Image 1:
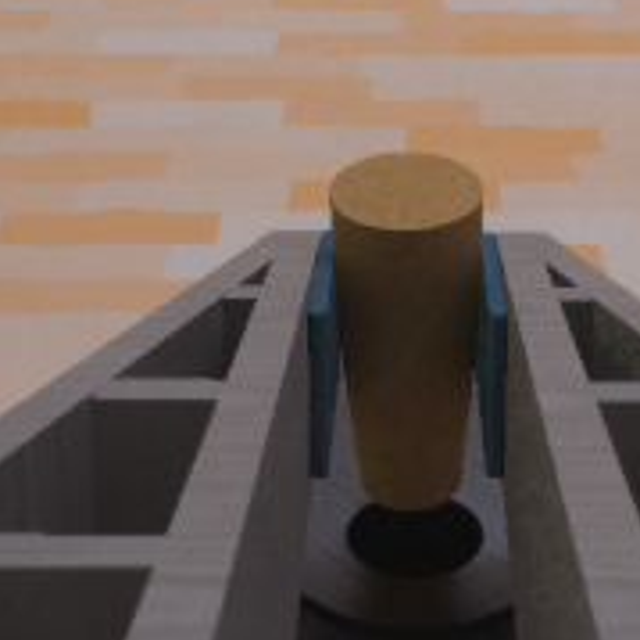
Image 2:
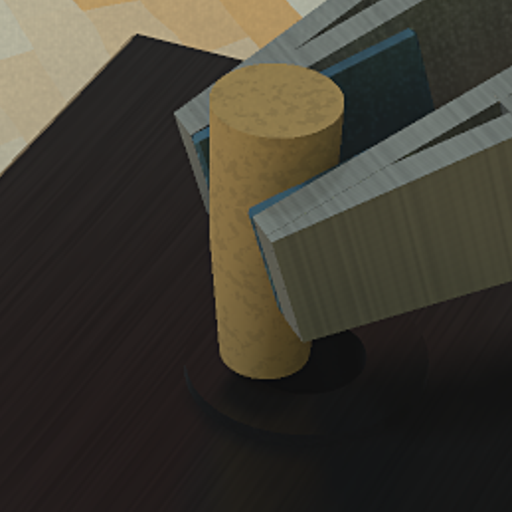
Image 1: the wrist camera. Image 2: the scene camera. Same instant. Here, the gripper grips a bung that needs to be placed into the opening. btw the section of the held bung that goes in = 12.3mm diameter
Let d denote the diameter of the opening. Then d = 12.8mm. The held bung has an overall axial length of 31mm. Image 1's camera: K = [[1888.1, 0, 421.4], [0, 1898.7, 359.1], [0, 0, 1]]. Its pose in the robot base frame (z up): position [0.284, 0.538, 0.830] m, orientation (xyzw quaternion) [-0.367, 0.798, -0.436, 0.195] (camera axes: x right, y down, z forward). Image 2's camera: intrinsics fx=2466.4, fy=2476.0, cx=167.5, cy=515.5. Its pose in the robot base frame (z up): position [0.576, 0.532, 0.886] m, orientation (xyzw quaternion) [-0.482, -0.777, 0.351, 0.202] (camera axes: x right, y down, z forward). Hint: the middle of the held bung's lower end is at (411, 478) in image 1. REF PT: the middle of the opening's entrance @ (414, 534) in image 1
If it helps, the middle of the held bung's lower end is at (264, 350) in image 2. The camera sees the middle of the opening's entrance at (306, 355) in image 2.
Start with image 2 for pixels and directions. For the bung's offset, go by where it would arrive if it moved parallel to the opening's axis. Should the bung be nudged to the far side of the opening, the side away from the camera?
Yes
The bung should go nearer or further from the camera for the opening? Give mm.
Further, 2.4 mm.
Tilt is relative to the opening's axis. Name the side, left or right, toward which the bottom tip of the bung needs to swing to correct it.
right
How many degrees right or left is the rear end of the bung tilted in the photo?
2° right.
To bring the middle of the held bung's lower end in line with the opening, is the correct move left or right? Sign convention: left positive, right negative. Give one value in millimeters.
-4.4
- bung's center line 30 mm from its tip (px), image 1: (406, 198)
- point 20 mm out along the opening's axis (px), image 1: (416, 350)
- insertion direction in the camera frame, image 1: [-0.01, 0.84, 0.54]
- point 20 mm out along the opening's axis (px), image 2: (308, 200)
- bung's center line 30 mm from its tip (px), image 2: (276, 107)
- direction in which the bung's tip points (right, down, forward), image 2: [-0.01, 0.74, 0.68]
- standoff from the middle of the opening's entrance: 2.6 mm
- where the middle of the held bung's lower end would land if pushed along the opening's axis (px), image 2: (264, 370)
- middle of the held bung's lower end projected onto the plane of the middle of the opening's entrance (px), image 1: (410, 500)
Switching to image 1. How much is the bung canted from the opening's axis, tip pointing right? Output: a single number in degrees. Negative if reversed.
+1
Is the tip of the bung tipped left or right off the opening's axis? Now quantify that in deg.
right, 1°
